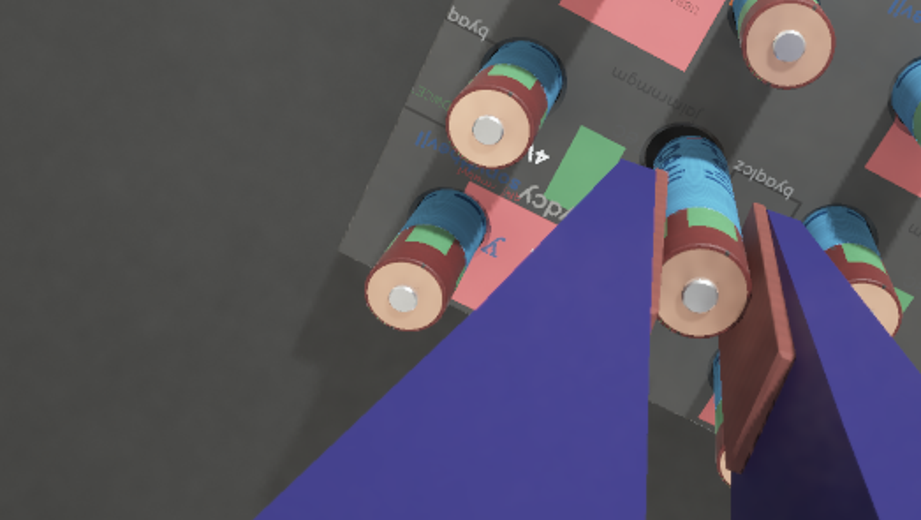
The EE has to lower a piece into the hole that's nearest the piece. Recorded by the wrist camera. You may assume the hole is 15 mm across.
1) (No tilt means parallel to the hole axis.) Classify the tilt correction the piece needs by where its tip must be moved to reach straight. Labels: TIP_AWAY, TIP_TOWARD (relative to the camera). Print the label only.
TIP_TOWARD
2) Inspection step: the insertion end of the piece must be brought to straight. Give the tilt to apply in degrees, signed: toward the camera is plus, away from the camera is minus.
2°
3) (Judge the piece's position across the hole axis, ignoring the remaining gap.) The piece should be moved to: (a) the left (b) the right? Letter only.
a
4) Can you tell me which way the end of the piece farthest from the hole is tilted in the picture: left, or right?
Right
